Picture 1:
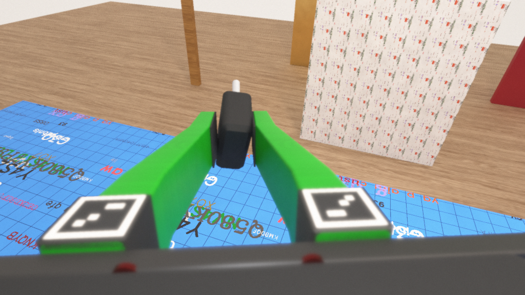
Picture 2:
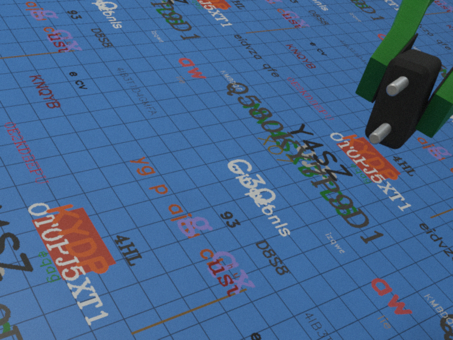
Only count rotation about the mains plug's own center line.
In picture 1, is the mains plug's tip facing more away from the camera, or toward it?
away
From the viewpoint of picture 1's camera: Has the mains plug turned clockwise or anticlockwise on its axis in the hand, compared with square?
clockwise
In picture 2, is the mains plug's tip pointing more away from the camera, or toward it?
toward
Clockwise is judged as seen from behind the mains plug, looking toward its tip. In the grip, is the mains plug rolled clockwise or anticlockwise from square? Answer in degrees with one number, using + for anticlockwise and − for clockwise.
-10
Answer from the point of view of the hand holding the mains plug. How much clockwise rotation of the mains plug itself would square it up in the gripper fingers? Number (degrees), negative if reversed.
-10
